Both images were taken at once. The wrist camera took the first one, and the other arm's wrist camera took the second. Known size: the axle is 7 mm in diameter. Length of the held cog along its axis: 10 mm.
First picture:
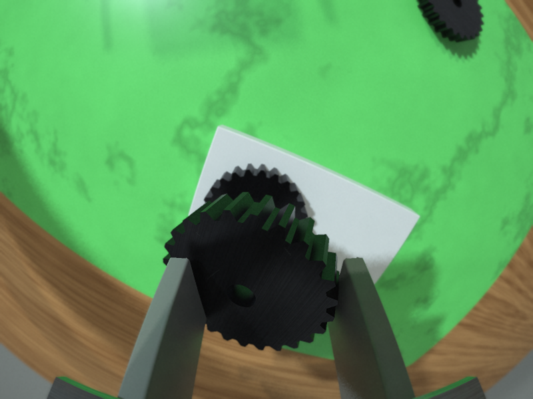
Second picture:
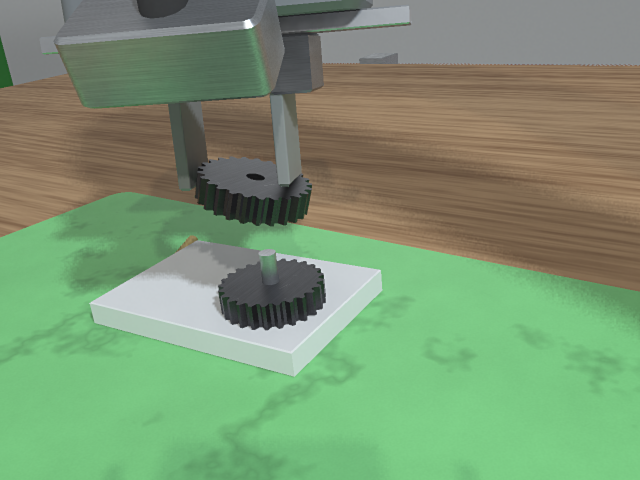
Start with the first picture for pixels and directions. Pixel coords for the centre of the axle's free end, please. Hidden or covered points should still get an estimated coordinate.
[251, 238]

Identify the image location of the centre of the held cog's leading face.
[255, 270]

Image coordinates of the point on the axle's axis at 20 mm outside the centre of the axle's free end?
[248, 273]

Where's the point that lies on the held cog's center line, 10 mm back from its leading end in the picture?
[241, 295]

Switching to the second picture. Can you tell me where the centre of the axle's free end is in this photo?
[267, 252]

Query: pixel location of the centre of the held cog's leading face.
[251, 201]

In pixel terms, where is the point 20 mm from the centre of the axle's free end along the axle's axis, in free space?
[260, 206]

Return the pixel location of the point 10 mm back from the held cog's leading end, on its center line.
[255, 177]

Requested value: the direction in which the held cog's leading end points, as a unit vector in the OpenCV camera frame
[-0.18, 0.89, 0.41]

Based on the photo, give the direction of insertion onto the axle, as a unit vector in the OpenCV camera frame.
[0.10, 0.92, 0.39]

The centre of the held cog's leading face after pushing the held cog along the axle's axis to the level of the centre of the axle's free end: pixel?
[259, 256]

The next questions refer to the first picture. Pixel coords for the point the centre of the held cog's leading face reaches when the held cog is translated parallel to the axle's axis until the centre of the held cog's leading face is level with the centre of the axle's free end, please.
[257, 229]

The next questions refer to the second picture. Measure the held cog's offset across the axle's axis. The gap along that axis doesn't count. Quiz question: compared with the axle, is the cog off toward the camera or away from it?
Toward it

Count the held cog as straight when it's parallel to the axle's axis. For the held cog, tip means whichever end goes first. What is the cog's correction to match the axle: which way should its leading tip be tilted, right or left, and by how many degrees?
Right, 15.5 degrees

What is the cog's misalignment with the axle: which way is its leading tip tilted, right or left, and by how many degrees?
Left, 15.5 degrees

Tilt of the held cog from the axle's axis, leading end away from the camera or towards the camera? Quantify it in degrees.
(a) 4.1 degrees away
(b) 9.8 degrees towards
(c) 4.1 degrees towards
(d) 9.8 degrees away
a

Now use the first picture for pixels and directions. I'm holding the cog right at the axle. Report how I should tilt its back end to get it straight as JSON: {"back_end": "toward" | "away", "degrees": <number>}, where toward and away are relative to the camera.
{"back_end": "toward", "degrees": 2.1}

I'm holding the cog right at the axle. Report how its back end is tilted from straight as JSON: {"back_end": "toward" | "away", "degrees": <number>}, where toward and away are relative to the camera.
{"back_end": "away", "degrees": 2.1}

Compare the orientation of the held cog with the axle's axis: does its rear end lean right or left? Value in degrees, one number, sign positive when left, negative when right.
15.8

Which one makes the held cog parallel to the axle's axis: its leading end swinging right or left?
Left
